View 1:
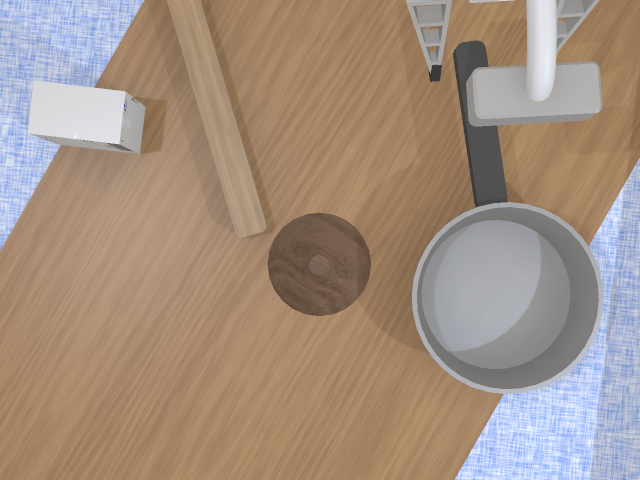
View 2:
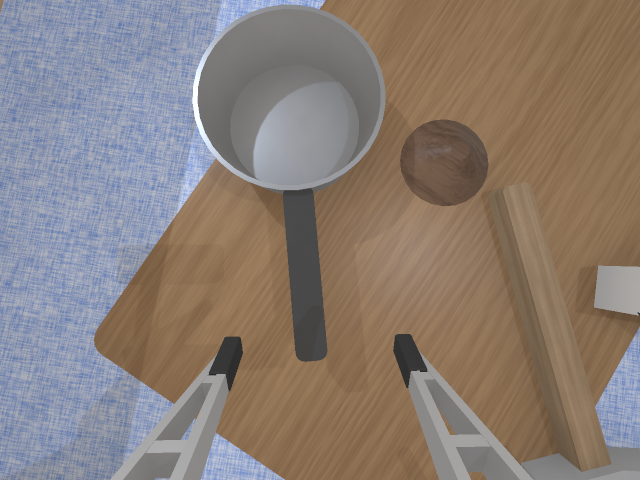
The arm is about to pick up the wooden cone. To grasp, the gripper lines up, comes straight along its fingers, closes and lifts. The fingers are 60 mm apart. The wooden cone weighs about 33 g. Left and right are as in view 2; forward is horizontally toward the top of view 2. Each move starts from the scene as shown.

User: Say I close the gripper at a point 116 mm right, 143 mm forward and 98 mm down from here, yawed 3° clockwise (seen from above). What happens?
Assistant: The fingers miss it, and close on air.

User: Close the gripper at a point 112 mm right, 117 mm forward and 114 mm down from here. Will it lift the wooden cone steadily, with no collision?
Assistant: No.

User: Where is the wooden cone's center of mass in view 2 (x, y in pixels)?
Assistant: (448, 159)

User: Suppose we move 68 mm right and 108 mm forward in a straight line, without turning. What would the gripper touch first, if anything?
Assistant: Nothing

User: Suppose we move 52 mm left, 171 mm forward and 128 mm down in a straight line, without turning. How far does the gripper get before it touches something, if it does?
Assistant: About 129 mm

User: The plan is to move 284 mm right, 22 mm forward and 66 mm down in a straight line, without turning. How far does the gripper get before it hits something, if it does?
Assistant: About 217 mm

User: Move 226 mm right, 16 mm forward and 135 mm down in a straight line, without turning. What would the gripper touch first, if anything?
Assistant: The box
